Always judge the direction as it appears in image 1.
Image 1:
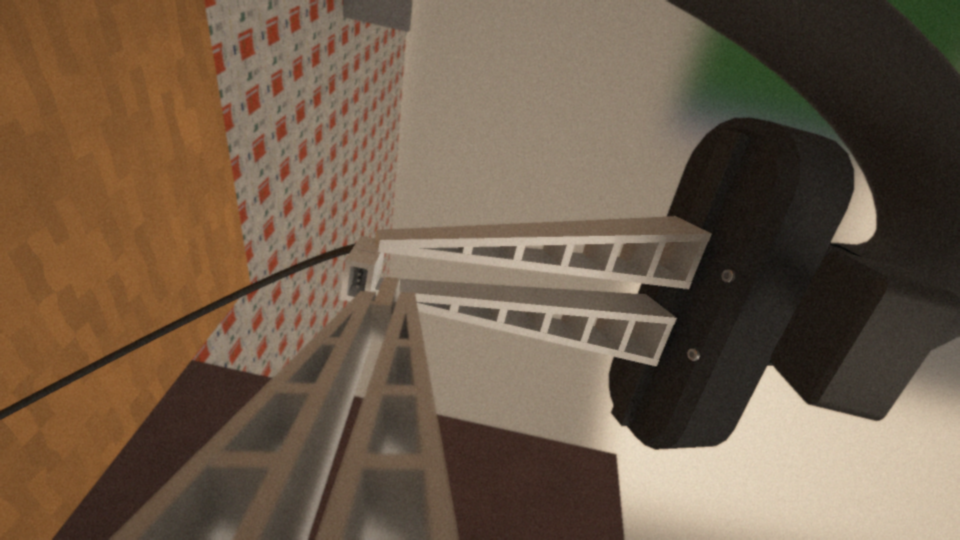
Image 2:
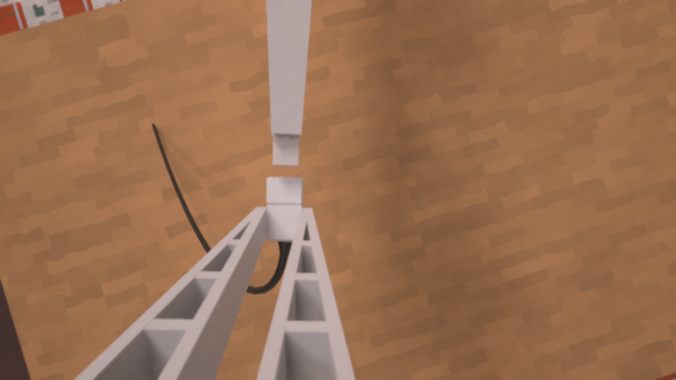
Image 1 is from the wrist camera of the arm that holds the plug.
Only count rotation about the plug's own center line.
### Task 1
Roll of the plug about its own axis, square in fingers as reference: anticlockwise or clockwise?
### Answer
Clockwise

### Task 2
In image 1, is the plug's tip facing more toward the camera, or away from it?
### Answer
Away
